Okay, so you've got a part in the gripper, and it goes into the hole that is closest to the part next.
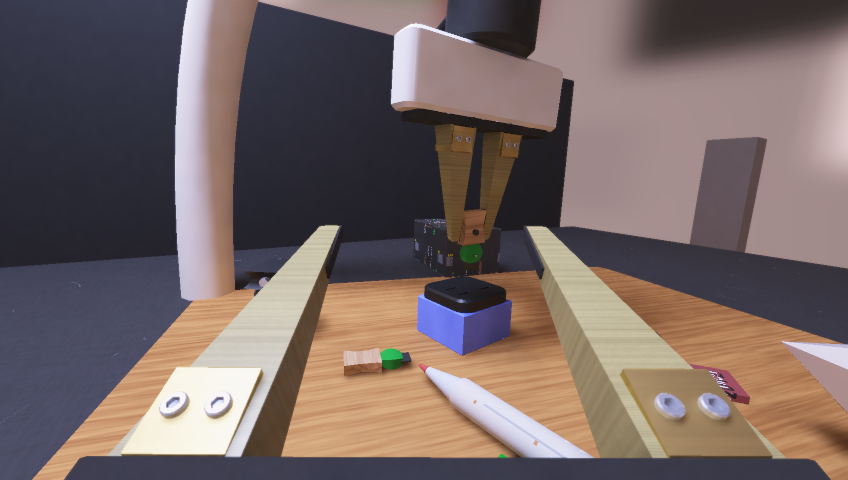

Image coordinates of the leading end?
(470, 269)
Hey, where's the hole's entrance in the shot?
(464, 293)
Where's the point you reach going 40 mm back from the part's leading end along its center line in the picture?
(472, 218)
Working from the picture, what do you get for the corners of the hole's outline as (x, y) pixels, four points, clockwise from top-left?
(457, 294), (468, 291), (470, 292), (459, 294)
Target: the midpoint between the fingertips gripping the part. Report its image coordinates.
(468, 239)
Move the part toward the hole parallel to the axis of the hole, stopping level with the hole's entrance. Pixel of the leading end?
(469, 294)
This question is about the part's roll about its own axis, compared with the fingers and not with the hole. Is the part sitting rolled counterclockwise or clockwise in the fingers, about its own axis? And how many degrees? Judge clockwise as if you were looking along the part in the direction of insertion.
Hard to tell from this view: somewhere between 14° clockwise and 17° counterclockwise. I'd look again from closer, or from another side.
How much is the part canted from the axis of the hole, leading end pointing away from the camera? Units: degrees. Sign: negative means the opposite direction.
4
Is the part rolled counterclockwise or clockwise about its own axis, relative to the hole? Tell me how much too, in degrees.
Unclear from this view: probably between 23° clockwise and 7° counterclockwise. I'd look again from closer, or from another side.
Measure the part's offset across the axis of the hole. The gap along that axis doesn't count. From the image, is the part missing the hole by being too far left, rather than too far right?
No
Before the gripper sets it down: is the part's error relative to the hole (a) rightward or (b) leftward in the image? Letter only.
a
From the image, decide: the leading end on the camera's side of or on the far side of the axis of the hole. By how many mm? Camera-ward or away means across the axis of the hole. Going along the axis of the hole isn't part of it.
Hard to tell from this view: probably between 9.0 mm to the camera's side and 2.0 mm to the far side. A closer look or another angle would help.
